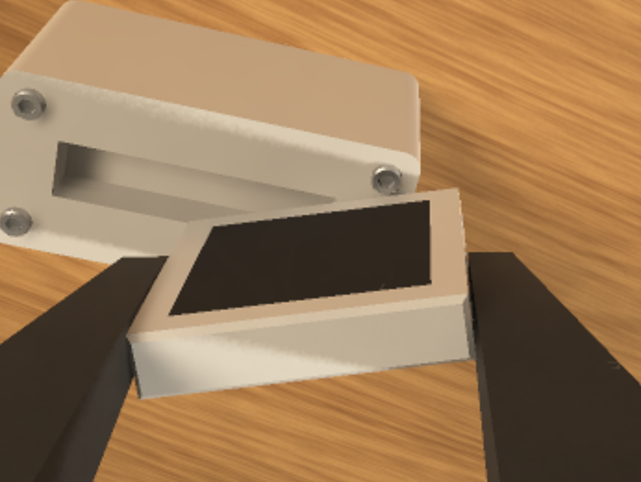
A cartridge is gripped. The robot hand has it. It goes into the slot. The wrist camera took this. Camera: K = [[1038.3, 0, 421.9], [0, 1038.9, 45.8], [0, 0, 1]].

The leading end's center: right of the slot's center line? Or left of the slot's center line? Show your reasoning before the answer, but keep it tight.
Leading end at (327, 228), slot at (194, 197)
Gap along the axis ≈ 1.1 mm
Pushed straight in, it lands at (328, 225)
Its miss has a component of 136.5 px right
Scale that way ≈ 5.69 px/mm
Offset = 136.5 / 5.69 = 24.0 mm
So: Right
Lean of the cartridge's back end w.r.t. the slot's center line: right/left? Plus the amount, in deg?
Left, 3°
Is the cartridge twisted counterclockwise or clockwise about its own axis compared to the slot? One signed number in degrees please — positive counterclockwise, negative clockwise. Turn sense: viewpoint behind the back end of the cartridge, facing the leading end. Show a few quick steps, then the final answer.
Across its leading end, its midline runs from (200, 244) to (456, 213)
Matched to the slot, that would run from (200, 199) to (453, 257)
So it's rolled about 21° counterclockwise
So: 21
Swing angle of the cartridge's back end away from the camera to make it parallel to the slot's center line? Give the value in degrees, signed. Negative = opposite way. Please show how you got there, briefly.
Leading end at (327, 228)
30 mm back along its center line: (309, 308)
If it were straight, that would be at (313, 339)
The difference has a component of 27.5 px closer to the camera
At about 5.46 px/mm, that's 27.5 / 5.46 = 5.0 mm
Its back end leans asin(5.0 / 30) = 10° that way, so its leading end points farther from the camera
So: 10
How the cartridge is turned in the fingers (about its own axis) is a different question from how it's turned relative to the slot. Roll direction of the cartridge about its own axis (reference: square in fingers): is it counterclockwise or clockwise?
Counterclockwise
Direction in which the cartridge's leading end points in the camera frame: [0.00, -0.22, 0.97]
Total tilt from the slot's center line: 10°
